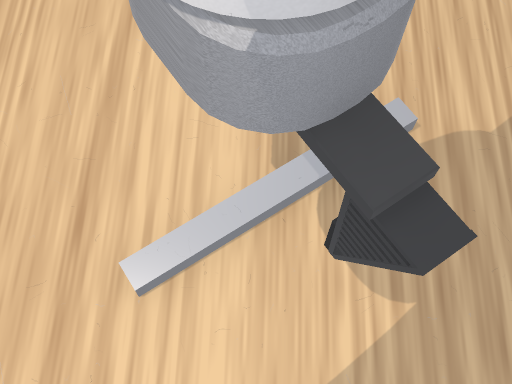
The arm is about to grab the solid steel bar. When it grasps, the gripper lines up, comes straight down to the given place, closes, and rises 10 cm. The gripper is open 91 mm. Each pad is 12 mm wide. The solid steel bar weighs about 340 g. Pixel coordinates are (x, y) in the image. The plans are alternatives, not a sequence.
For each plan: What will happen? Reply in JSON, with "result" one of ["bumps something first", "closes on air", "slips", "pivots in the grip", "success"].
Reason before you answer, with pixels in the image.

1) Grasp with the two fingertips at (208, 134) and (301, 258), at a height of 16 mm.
Way in: clear.
Between the pads: nothing. They close 3 mm short of it.
Answer: {"result": "closes on air"}

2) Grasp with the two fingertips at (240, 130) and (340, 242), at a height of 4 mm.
Way in: clear.
The fingers overlap it by 8 mm from their tips.
Width at the pads: 18 mm
Once gripped, the pads press on it head-on.
Weight: about 340 g
Center of mass: (276, 190), 9 mm horizontally from the middle of where it's gripped
The pads can hold that.
Answer: {"result": "success"}

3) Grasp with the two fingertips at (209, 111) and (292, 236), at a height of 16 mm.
Way in: clear.
Between the pads: nothing. They close 3 mm short of it.
Answer: {"result": "closes on air"}
